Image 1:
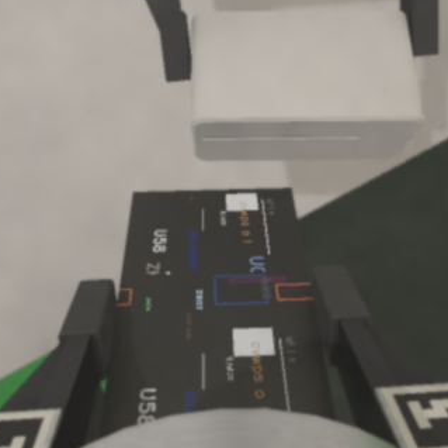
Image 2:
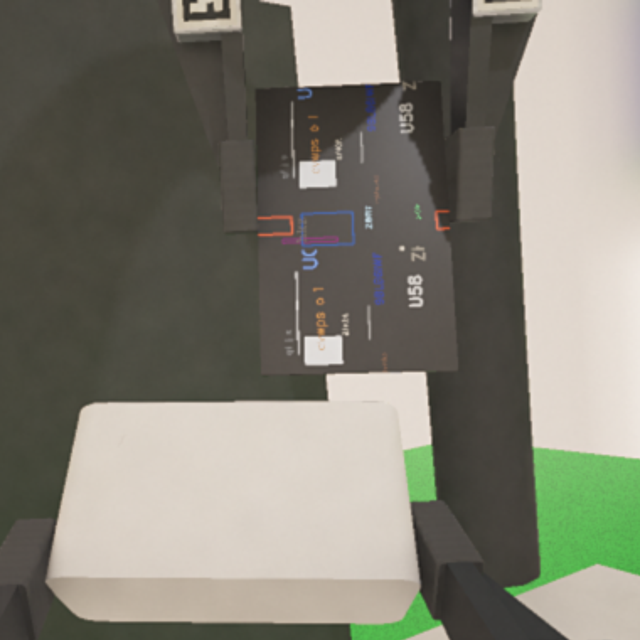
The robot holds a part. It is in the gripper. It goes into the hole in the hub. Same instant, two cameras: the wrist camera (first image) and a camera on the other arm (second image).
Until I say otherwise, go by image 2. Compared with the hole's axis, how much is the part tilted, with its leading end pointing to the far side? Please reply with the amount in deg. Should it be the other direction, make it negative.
27

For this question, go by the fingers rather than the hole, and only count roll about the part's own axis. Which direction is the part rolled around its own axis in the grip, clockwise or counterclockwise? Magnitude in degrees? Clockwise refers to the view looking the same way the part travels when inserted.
1° clockwise

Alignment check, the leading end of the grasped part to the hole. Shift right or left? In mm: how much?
24 mm left

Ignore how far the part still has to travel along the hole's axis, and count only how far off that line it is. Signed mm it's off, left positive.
-24 mm

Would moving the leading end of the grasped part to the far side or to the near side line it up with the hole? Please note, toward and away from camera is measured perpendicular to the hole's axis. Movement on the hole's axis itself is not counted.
Near side

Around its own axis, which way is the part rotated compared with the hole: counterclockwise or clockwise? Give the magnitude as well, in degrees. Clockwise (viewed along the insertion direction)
0°

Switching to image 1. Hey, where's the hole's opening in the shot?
(281, 137)

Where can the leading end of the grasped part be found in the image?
(212, 190)

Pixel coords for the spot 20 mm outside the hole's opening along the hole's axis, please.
(284, 191)

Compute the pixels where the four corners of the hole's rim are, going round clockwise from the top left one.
(206, 137), (357, 136), (356, 138), (206, 139)

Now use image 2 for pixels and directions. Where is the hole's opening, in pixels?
(270, 427)

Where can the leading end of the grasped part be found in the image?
(358, 373)

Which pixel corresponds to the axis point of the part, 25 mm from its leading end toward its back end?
(355, 285)

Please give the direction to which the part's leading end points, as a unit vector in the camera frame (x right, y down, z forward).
[0.02, 0.99, -0.13]

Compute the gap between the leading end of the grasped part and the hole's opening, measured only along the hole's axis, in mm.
19

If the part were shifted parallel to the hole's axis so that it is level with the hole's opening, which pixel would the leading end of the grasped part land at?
(364, 431)

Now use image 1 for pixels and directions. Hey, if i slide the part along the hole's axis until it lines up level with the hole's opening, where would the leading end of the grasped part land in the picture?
(212, 140)

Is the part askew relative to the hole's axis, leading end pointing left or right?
Left

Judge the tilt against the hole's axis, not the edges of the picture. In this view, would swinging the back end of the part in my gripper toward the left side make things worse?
No
